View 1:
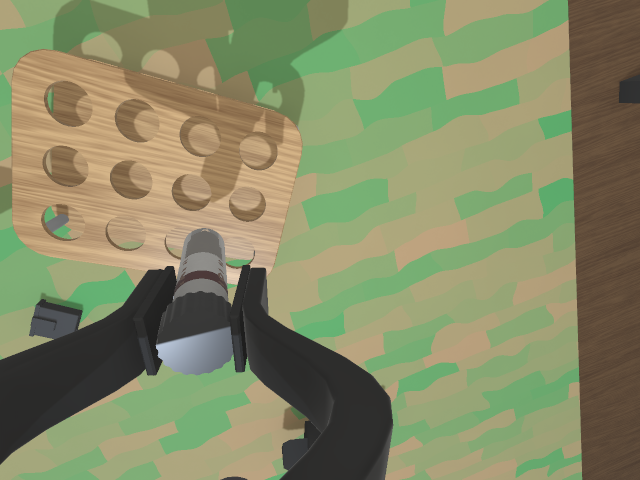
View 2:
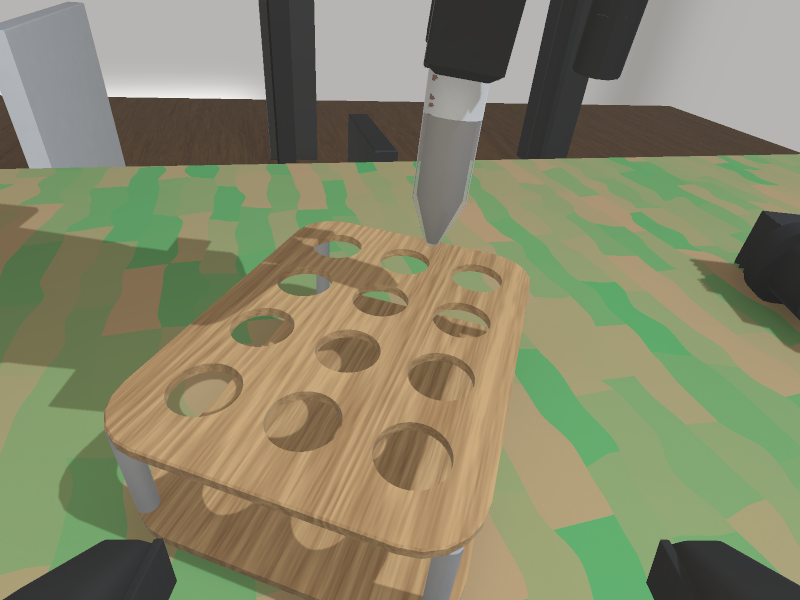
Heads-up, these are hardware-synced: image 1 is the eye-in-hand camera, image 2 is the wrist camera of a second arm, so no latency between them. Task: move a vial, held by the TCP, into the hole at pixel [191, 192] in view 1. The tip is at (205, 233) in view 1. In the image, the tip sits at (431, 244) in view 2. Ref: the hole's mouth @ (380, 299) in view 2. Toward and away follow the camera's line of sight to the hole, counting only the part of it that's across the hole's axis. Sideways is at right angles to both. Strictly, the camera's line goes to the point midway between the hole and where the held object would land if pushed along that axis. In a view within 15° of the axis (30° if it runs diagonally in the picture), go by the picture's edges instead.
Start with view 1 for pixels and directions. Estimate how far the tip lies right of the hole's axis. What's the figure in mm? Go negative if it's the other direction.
11.3
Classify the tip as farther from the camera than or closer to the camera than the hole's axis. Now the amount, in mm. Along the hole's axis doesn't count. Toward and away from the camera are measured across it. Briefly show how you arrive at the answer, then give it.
View 1: tip at (205, 233), hole at (191, 192)
View 2: tip at (431, 244), hole at (380, 299)
Let g be the gap along the axis, d the offset away from view 1's camera, and s the offset to the right in view 1
s ≈ 11.3 mm
In view 1 it looks 10.9 mm out along the axis: 0.28 g + 0.95 d - 0.12 s = 10.9
In view 2 it looks 15.7 mm out along the axis: 0.82 g - 0.3 d + 0.49 s = 15.7
Solving: g = 15.4 mm, d = 8.3 mm
Final answer: farther, 8.3 mm
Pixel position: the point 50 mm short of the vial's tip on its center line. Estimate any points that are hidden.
(201, 301)
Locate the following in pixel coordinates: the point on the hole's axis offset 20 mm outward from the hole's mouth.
(183, 205)
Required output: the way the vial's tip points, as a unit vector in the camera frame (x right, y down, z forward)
[-0.26, -0.38, 0.89]
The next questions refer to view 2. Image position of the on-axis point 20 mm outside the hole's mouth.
(384, 235)
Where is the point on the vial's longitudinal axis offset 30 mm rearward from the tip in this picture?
(450, 130)
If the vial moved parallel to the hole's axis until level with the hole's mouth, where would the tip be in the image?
(425, 292)
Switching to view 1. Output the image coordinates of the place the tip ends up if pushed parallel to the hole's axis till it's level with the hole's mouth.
(209, 221)
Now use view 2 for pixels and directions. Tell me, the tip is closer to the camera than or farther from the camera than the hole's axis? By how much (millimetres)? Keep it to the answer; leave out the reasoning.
farther, 6.0 mm
